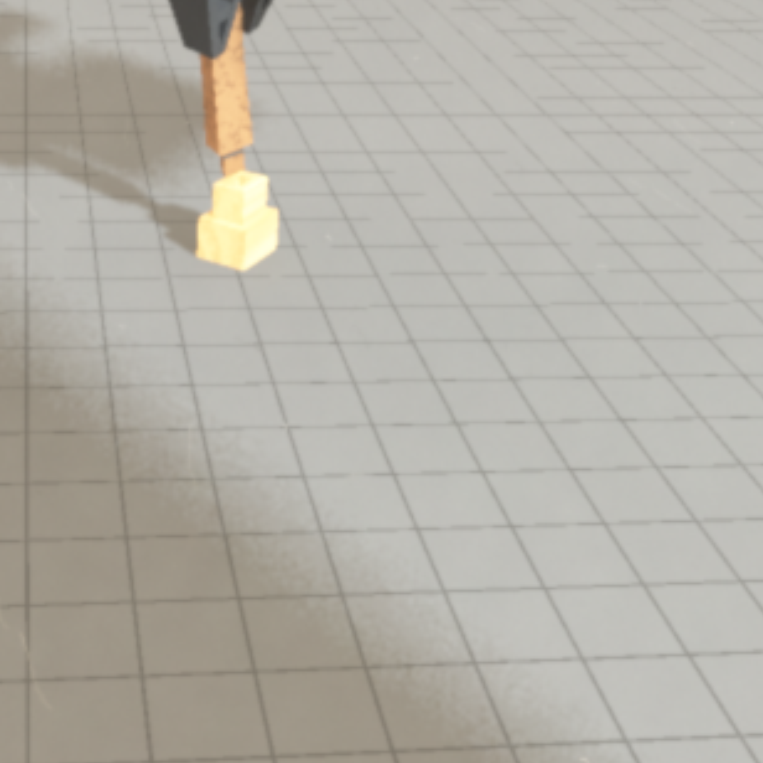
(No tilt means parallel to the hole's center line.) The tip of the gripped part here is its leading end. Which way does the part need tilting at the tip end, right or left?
Left

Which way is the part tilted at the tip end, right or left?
Right

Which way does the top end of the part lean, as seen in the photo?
Left

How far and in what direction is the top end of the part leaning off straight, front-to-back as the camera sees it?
13° toward the camera

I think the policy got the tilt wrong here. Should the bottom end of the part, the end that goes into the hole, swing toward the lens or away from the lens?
toward

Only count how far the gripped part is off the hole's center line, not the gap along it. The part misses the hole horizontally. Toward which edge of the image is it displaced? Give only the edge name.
left
